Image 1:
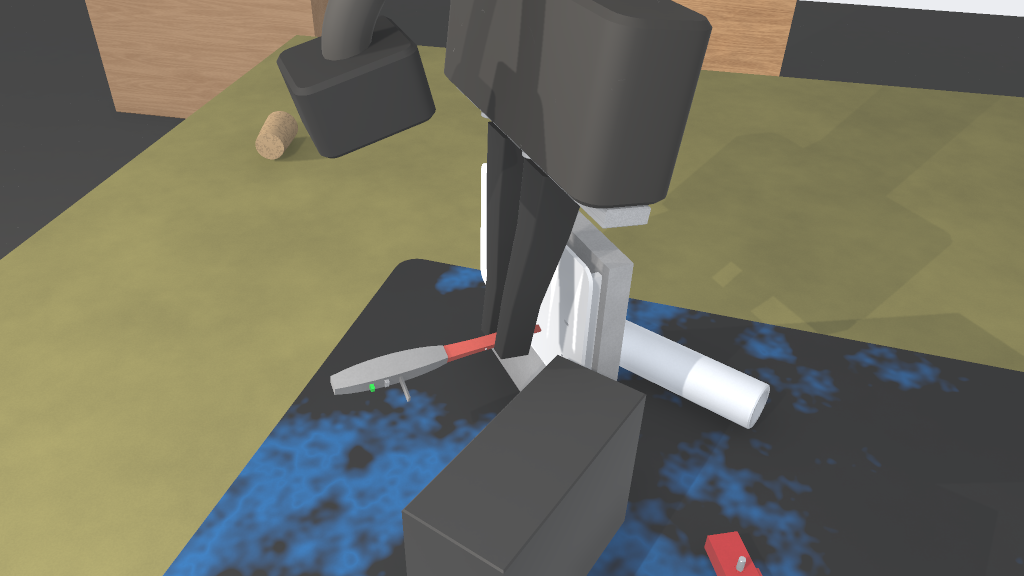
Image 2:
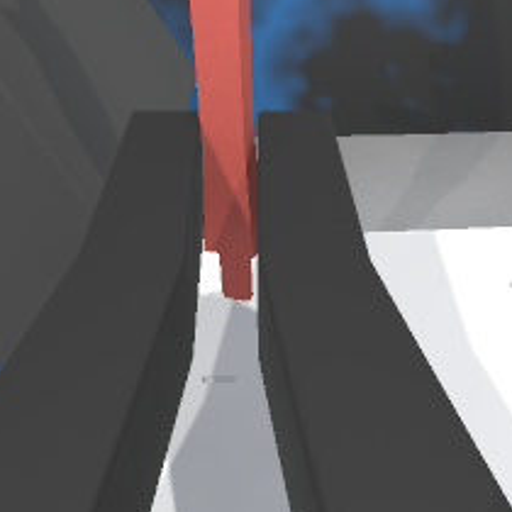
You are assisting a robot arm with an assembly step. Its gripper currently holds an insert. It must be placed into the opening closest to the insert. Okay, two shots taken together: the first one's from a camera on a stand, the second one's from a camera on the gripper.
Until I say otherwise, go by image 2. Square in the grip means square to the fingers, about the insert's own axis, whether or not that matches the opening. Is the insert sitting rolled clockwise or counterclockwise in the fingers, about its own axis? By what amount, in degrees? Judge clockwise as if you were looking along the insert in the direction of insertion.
Unclear from this view: somewhere between 28 degrees clockwise and 3 degrees counterclockwise. A closer look or another angle would help.

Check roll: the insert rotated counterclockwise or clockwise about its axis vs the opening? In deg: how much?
Hard to tell from this view: somewhere between 41 degrees clockwise and 10 degrees clockwise. A closer look or another angle would help.

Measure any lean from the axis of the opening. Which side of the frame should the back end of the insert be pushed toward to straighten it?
Right

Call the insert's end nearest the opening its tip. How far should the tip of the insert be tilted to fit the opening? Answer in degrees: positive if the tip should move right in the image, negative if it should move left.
-2°

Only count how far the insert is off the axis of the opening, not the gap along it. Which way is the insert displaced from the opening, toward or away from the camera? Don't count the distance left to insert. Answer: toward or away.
away

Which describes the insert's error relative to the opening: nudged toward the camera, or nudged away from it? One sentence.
It's nudged away from the camera.

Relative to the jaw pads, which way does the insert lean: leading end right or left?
Right
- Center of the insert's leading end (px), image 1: [539, 327]
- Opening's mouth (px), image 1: [566, 323]
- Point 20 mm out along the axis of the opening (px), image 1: [522, 334]
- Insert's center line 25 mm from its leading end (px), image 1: [483, 343]
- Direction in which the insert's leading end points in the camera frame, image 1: [0.90, -0.23, 0.38]
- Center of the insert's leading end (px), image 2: [237, 297]
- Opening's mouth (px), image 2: [218, 379]
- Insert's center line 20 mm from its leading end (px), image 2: [227, 133]
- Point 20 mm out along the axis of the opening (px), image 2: [211, 229]
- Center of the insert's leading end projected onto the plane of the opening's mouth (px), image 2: [240, 374]
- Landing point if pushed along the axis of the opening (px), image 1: [563, 321]
